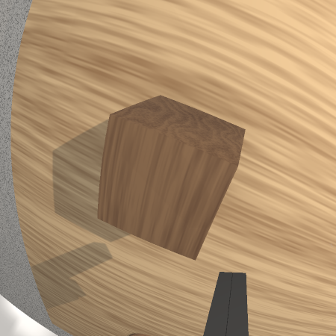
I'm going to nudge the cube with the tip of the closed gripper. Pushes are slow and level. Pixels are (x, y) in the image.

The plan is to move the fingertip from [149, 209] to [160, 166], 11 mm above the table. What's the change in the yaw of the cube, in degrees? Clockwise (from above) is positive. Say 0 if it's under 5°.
13
